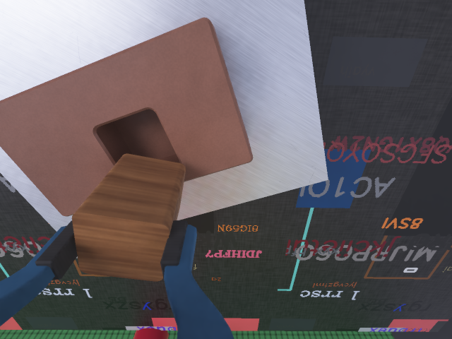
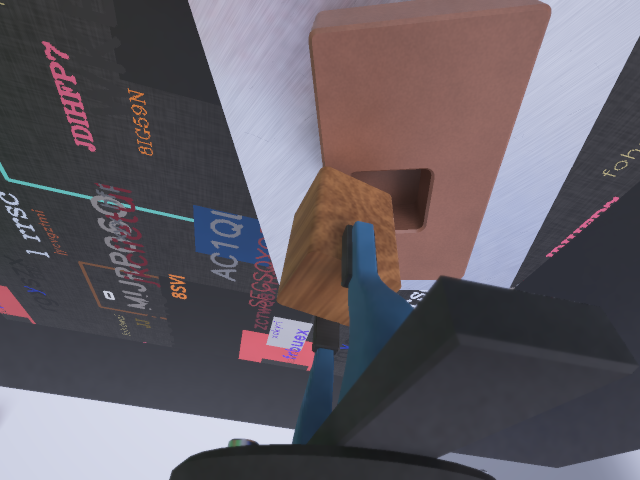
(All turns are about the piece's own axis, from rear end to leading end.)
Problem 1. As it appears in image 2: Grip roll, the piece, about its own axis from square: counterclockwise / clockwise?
clockwise

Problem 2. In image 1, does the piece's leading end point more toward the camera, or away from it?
away
